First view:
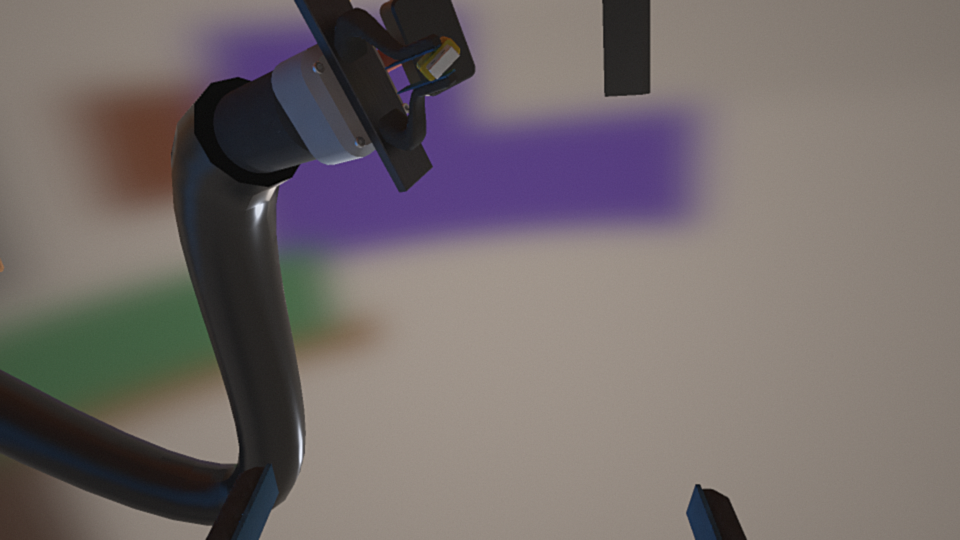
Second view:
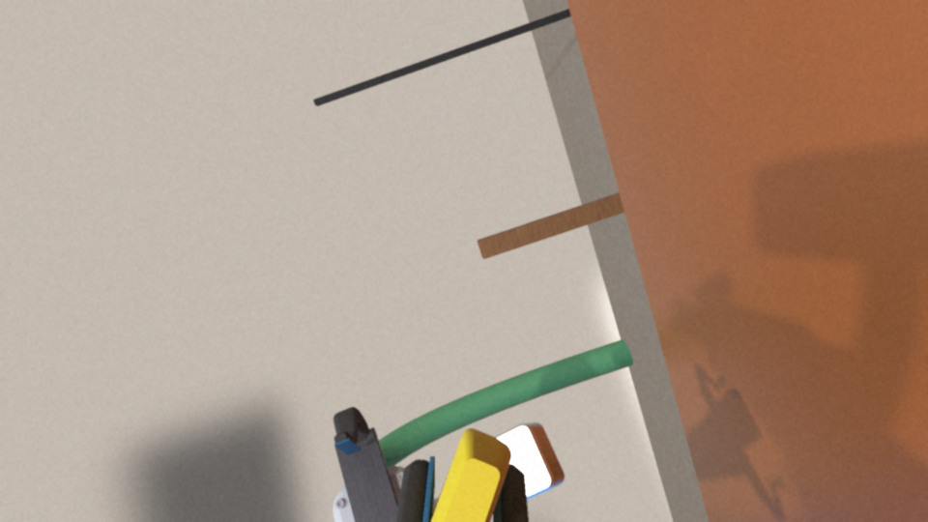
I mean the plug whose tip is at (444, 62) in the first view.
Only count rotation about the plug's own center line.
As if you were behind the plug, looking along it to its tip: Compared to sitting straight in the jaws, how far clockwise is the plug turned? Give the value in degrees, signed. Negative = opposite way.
19.1

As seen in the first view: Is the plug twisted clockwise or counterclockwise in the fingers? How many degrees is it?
19.1° counterclockwise
